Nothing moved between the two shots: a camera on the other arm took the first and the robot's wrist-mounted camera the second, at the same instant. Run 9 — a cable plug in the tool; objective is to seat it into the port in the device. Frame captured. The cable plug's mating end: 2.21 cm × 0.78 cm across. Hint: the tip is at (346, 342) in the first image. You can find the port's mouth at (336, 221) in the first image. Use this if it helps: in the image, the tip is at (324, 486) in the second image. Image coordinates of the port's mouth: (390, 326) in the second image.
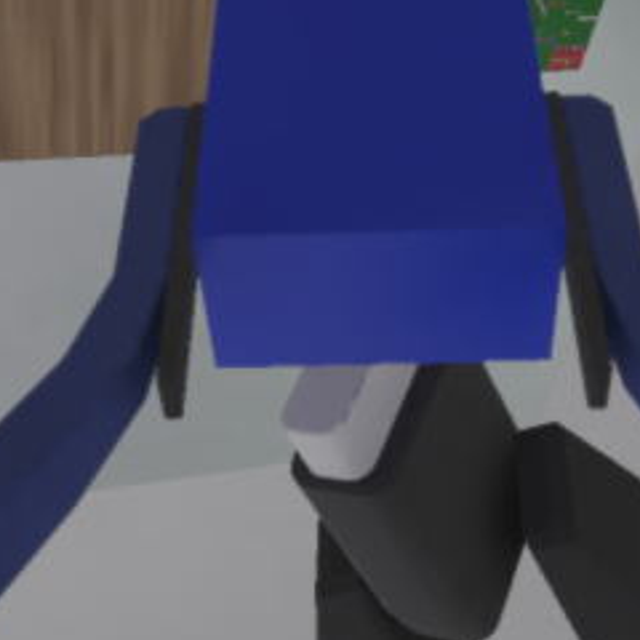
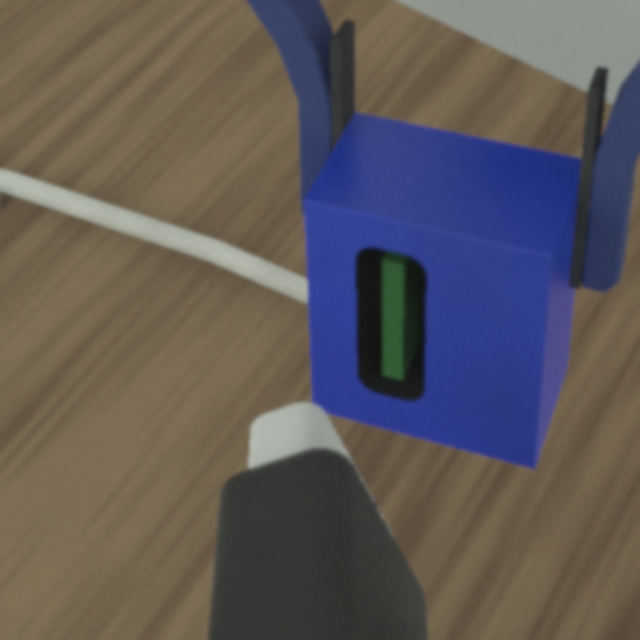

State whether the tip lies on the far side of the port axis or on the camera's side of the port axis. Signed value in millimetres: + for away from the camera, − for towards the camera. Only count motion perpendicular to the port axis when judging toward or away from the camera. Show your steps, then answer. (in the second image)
The second image: tip at (324, 486), port at (390, 326)
The first image: tip at (346, 342), port at (336, 221)
Let g be the gap along the axis, d the offset away from the second image's camera, and s the offset to the right in the second image
s ≈ 0.7 mm
In the second image it looks 17.0 mm out along the axis: 0.74 g + 0.67 d = 17.0
In the first image it looks 12.4 mm out along the axis: 0.65 g - 0.73 d - 0.19 s = 12.4
Solving: g = 21.3 mm, d = 1.8 mm
So: 1.8
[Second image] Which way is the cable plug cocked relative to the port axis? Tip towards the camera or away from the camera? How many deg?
away, 13°
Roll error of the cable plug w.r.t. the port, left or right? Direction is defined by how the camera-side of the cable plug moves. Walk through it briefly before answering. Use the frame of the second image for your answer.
Across its tip, its midline runs from (288, 498) to (360, 474)
Matched to the port, that would run from (285, 486) to (363, 485)
So it's rolled about 23° left
So: left
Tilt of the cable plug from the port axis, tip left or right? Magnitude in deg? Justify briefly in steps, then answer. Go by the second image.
Tip at (324, 486)
10 mm back along its center line: (324, 563)
If it were straight, that would be at (287, 567)
The difference has a component of 32.2 px right
At about 10.67 px/mm, that's 32.2 / 10.67 = 3.0 mm
Its tail end leans asin(3.0 / 10) = 17° that way, so its tip points left
So: left, 17°
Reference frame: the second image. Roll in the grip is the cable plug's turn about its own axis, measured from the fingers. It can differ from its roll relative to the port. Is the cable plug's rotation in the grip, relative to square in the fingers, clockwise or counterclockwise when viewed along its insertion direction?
Counterclockwise
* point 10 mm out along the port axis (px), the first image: (341, 290)
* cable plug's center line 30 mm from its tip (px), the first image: (448, 510)
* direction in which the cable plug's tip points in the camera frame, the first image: [-0.40, -0.75, -0.53]
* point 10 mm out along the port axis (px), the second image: (360, 391)
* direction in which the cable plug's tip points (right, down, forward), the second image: [-0.02, -0.44, 0.90]
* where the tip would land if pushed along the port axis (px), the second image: (391, 339)
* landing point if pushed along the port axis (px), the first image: (338, 204)
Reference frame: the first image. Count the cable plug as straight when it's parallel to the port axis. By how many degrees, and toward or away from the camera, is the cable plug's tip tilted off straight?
9 degrees, away from the camera.
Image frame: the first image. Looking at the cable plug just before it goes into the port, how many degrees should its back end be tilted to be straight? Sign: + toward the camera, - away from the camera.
-9°
